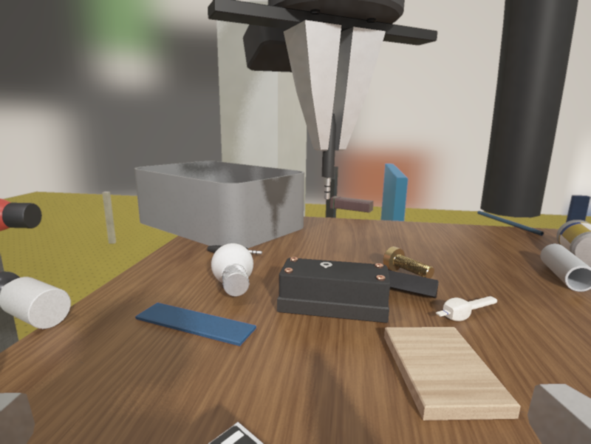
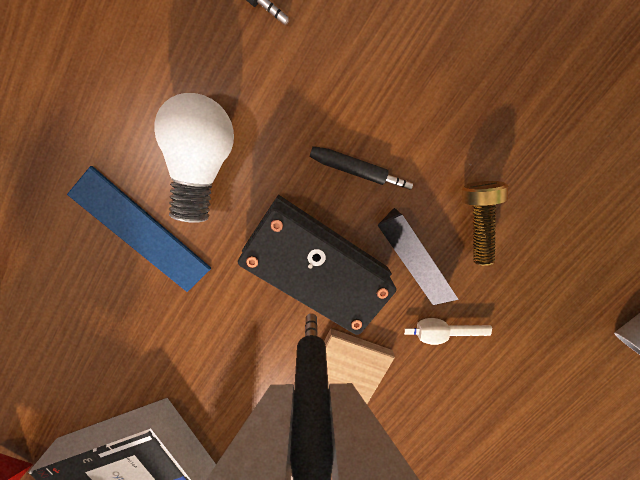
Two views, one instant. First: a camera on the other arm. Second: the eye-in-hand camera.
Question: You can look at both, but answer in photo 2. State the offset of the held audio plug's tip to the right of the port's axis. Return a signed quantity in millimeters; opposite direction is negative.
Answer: -2
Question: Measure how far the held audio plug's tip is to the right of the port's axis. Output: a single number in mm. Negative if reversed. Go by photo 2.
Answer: -2
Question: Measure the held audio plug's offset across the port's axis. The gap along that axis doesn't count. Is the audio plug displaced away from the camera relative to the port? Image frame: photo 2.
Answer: Yes
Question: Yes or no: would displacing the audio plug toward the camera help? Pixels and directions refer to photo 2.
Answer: Yes
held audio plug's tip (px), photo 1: x=326, y=199
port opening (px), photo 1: x=326, y=264
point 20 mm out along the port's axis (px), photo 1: x=327, y=235
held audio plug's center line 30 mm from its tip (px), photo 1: x=328, y=149
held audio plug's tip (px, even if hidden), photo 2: x=311, y=317
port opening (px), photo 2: x=316, y=257
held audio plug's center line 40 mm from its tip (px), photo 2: x=311, y=439
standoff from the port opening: 44 mm
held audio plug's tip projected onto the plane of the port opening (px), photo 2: x=311, y=261
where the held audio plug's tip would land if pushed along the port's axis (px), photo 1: x=324, y=265
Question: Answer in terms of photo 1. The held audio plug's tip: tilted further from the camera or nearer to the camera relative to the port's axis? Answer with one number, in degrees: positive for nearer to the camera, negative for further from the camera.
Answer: 0
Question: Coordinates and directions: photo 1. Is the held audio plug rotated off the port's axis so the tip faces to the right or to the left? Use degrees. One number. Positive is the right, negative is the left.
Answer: 0
